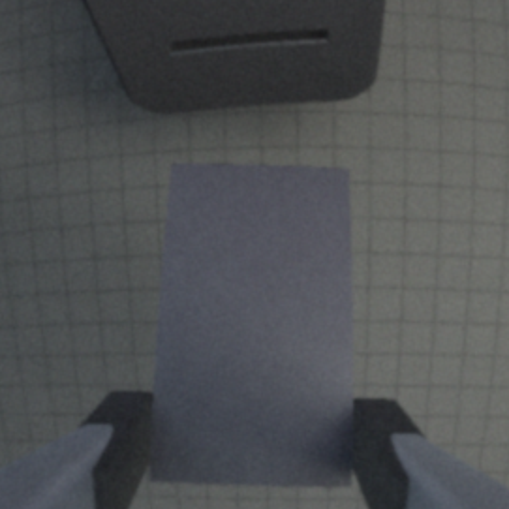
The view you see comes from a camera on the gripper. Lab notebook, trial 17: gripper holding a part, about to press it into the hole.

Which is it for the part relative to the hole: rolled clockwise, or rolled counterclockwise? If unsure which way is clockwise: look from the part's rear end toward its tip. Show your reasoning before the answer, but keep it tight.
Across its tip, its midline runs from (172, 166) to (347, 171)
Matched to the hole, that would run from (173, 170) to (348, 167)
So it's rolled about 6° clockwise
Answer: clockwise

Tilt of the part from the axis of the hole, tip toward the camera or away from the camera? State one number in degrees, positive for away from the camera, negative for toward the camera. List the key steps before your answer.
If it were straight, the part would be seen about 58° from end-on
It's seen about 58° from end-on
Its rear end leans 58 - 58 = 0°
Answer: 0

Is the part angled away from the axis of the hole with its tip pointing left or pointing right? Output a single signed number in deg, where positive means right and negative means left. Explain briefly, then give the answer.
Tip at (260, 167)
50 mm back along its center line: (252, 423)
If it were straight, that would be at (268, 423)
The difference has a component of 16.2 px left
At about 5.87 px/mm, that's 16.2 / 5.87 = 2.8 mm
Its rear end leans asin(2.8 / 50) = 3° that way, so its tip points right
Answer: +3
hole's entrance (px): (247, 40)
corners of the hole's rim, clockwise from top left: (168, 44), (326, 30), (326, 41), (171, 54)
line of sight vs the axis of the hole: 46 degrees
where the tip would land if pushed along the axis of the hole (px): (255, 37)
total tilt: 3 degrees
